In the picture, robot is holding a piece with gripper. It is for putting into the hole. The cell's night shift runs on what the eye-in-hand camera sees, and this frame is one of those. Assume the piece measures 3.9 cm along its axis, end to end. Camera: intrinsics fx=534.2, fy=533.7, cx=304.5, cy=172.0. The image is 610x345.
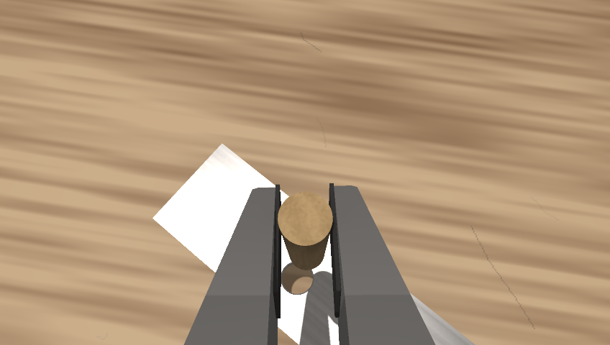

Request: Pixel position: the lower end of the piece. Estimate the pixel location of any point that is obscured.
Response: (306, 251)
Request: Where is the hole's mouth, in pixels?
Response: (297, 277)
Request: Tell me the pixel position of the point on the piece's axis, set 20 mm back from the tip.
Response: (306, 238)
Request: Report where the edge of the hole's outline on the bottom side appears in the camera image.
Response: (297, 293)
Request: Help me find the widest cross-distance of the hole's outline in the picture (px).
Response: 32
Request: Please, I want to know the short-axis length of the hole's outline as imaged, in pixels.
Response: 31
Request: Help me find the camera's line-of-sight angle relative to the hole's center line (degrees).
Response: 7
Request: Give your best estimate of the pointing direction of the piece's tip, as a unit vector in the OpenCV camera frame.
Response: [0.01, 0.26, 0.97]
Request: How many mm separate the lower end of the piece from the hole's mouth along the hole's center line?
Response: Hard to tell from nearly end-on: about 29 to 44 mm. A look from the side would help.
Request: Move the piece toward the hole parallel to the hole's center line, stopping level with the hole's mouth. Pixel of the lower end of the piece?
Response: (307, 272)
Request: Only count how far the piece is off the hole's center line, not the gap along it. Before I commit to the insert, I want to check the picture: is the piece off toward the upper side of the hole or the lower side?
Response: It's off toward the upper side in the picture.
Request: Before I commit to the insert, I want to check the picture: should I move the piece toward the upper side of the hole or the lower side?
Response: Move it toward the lower side in the picture.
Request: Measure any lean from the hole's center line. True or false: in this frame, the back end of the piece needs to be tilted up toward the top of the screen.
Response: True
